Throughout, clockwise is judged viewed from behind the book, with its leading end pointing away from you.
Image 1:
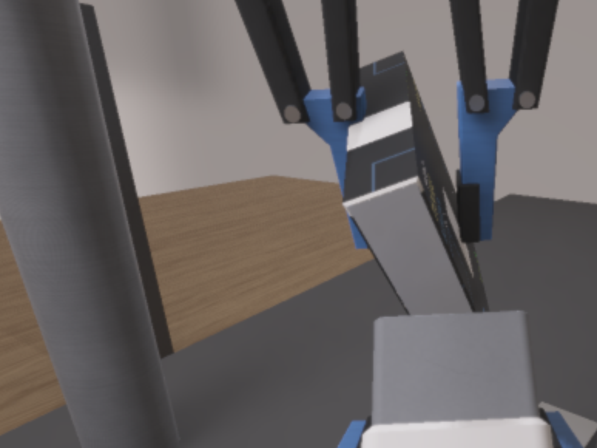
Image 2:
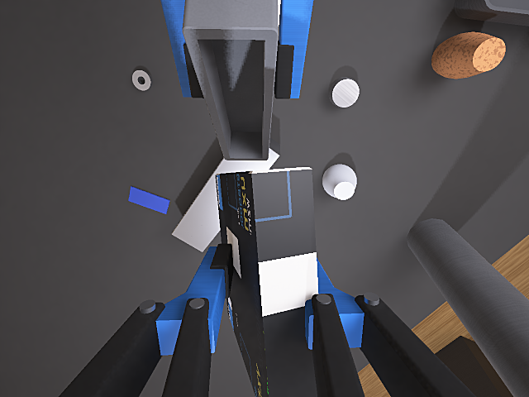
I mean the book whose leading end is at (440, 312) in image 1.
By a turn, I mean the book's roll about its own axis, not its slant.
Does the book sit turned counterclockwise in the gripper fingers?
No
